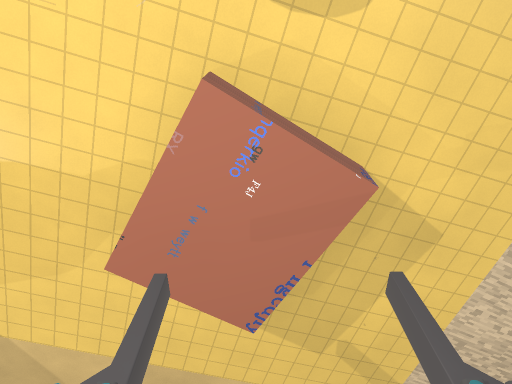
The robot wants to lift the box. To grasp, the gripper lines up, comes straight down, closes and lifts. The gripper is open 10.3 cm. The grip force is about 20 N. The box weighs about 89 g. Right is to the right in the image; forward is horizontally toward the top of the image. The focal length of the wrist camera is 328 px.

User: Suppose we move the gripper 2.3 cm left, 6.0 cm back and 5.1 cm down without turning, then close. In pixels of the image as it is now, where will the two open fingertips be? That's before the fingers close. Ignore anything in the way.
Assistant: (163, 300) and (311, 299)

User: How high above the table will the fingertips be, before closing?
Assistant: 0.8 cm

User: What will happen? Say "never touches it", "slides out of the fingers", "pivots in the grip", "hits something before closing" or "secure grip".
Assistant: slides out of the fingers

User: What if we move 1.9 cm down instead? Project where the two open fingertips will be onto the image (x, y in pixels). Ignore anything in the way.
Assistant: (177, 259) and (374, 257)
